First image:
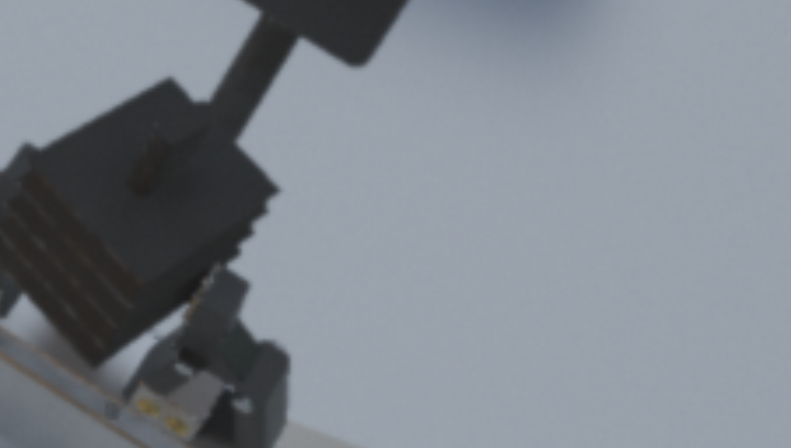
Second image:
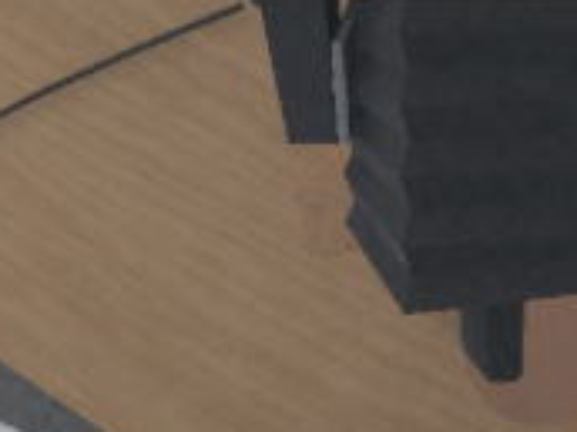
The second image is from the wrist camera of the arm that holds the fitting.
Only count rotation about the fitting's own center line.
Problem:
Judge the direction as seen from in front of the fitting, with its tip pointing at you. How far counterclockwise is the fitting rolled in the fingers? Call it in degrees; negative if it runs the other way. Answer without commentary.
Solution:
-18
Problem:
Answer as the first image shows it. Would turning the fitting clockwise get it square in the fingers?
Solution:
no
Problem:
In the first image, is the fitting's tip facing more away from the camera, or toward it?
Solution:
toward
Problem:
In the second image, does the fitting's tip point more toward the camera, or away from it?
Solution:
away
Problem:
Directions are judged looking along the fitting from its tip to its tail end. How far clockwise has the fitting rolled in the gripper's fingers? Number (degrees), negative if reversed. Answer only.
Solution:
18
